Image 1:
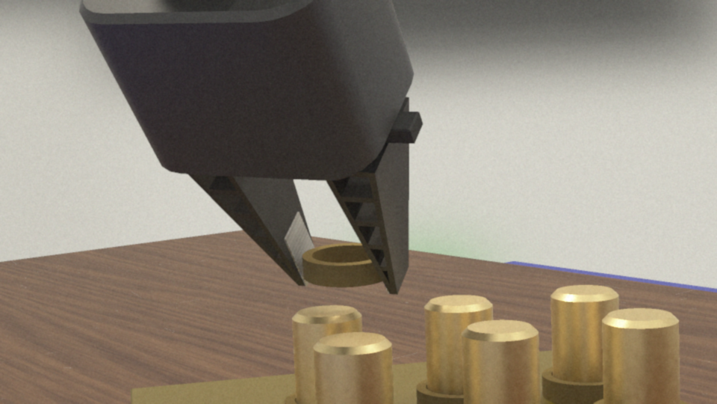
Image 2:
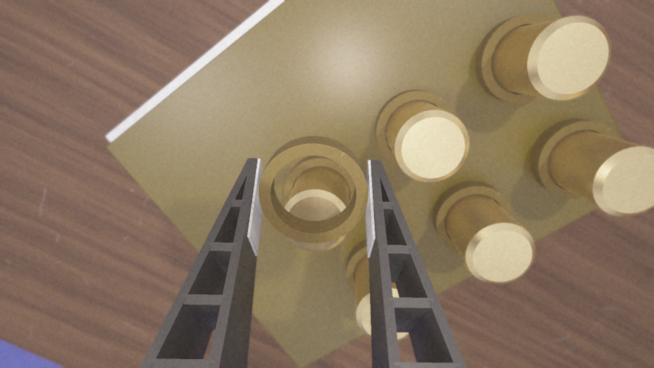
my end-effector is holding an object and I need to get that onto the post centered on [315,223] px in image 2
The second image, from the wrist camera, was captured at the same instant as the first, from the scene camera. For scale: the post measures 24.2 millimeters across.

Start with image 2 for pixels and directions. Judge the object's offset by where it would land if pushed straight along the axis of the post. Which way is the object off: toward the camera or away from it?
Toward the camera, 17.0 mm.

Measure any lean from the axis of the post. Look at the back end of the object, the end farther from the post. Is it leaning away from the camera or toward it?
Away

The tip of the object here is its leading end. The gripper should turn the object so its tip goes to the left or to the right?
So the tip goes to the right.

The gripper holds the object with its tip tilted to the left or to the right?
The tip is tilted to the left.
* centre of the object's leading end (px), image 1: (348, 275)
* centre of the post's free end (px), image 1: (326, 311)
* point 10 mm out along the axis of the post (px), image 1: (325, 282)
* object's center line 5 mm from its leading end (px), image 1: (347, 261)
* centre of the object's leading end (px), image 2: (314, 185)
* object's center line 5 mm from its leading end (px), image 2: (313, 192)
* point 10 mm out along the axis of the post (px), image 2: (312, 236)
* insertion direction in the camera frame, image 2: [0.05, -0.31, 0.95]
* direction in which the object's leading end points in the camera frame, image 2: [0.01, -0.39, 0.92]
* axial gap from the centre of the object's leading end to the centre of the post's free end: 9.6 mm
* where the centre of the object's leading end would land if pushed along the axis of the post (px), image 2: (316, 176)
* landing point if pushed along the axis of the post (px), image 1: (349, 301)
